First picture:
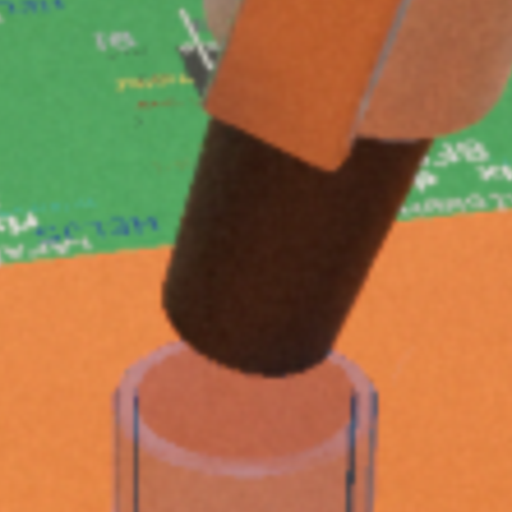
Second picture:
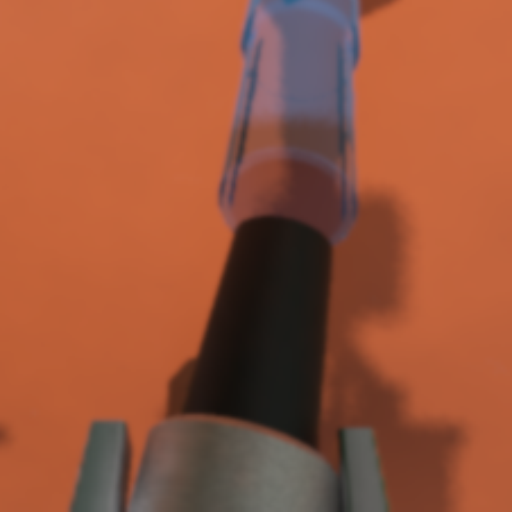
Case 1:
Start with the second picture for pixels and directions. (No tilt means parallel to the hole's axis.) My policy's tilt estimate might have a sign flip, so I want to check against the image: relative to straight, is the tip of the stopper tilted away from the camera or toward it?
The tip is tilted toward the camera.

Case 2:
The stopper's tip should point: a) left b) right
a

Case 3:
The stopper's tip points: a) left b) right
b

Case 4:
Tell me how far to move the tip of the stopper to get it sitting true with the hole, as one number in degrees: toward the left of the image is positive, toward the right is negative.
5°
